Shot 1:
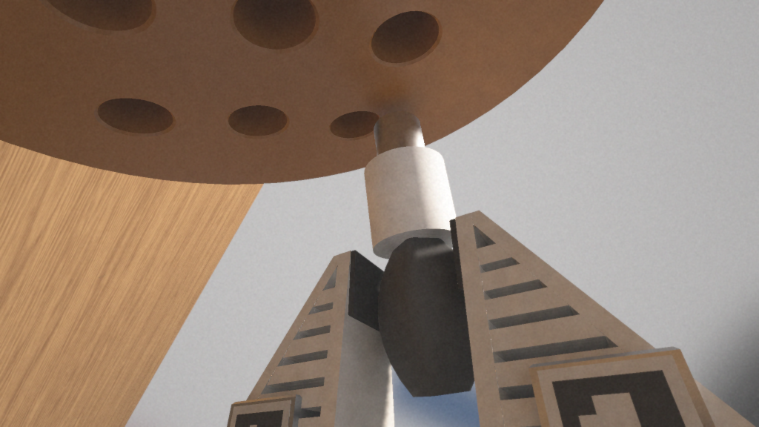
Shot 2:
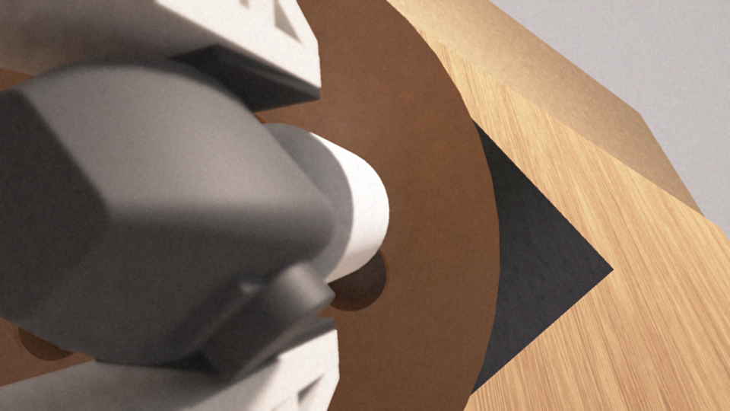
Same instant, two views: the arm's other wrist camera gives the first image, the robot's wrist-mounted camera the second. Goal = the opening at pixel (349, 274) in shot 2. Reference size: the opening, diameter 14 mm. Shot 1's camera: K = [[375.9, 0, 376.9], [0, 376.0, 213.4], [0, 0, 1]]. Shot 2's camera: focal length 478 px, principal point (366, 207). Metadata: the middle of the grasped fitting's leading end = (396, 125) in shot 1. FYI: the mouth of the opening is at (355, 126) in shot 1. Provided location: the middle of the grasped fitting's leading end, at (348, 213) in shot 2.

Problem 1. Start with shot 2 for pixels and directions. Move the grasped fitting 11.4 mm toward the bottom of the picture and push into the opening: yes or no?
No. Swing the grasped fitting's back end 9 deg to the right, pivoting on its tip. Then make that move, and guide it straight in.
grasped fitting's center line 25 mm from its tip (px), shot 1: (410, 212)
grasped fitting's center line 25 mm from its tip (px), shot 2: (296, 212)
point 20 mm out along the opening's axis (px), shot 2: (334, 289)
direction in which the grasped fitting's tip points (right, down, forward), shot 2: [0.23, 0.02, 0.97]
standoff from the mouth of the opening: 4.5 mm
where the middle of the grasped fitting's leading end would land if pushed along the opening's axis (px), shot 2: (350, 214)
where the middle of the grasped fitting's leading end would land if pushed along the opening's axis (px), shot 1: (393, 110)

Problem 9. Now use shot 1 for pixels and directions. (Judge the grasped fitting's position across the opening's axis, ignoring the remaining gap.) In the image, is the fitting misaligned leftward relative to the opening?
No

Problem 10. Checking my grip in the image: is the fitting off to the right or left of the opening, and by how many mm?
Right, 10.8 mm
